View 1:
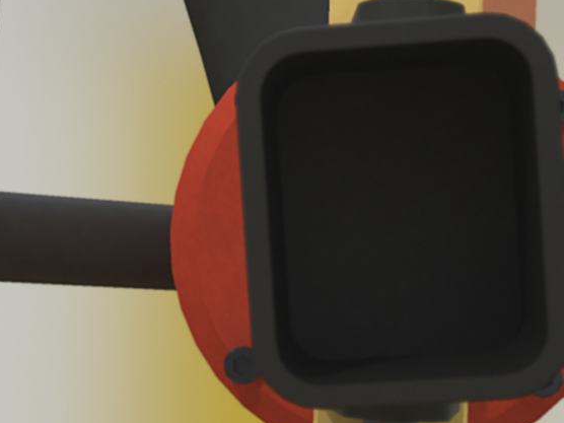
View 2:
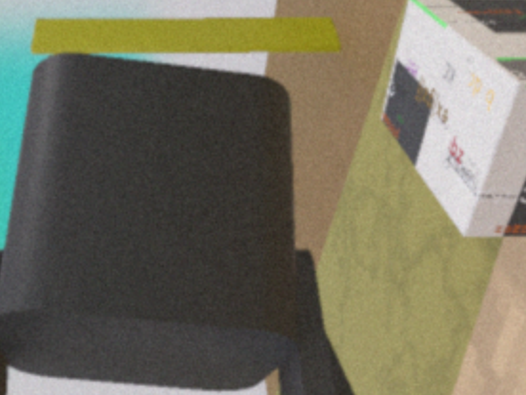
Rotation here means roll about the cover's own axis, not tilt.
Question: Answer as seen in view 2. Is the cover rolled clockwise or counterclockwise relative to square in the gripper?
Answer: clockwise

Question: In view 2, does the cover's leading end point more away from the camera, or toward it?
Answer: away
